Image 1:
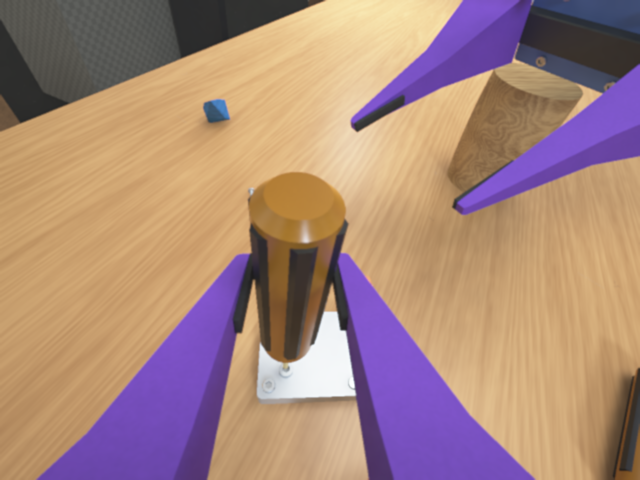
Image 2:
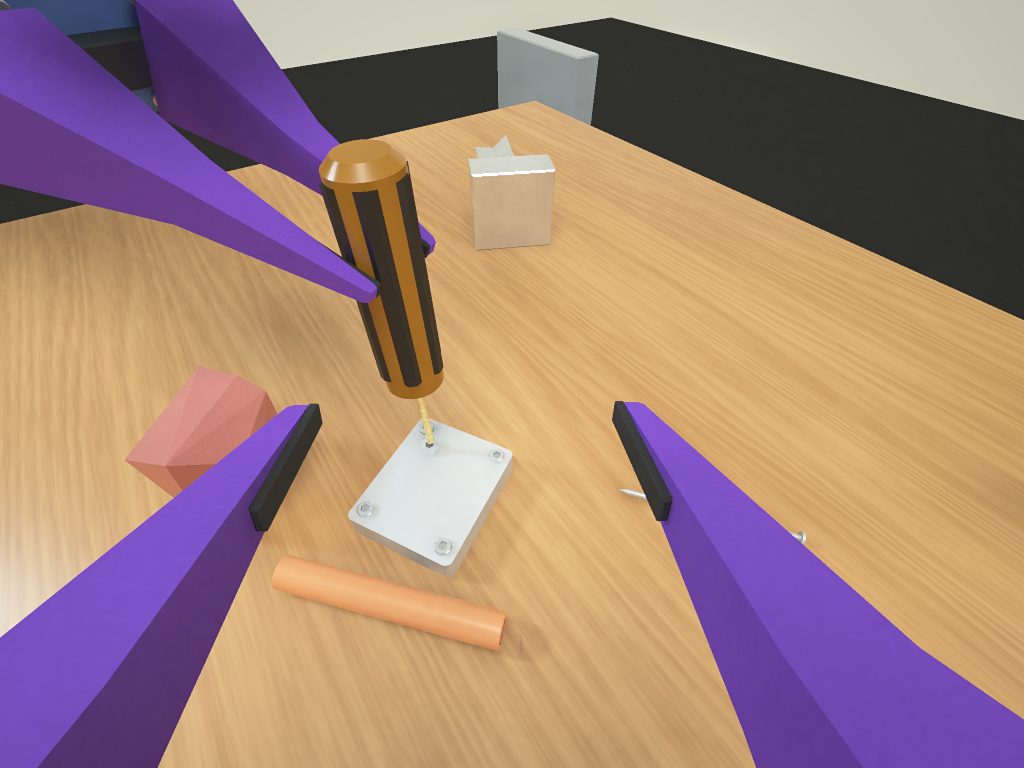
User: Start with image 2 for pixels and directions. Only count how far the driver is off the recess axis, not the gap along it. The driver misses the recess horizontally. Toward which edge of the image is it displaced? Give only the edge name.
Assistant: right
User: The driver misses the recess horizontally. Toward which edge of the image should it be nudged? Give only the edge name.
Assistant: left
